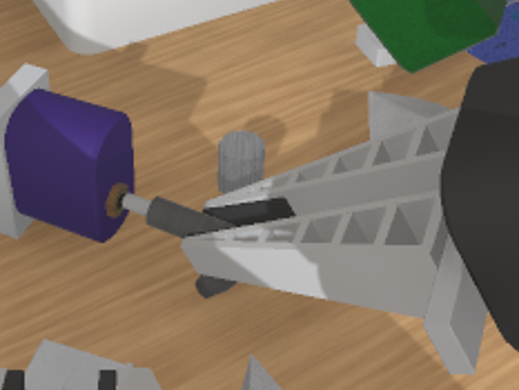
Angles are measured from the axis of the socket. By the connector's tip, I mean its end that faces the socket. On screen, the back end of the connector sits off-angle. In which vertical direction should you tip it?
Up
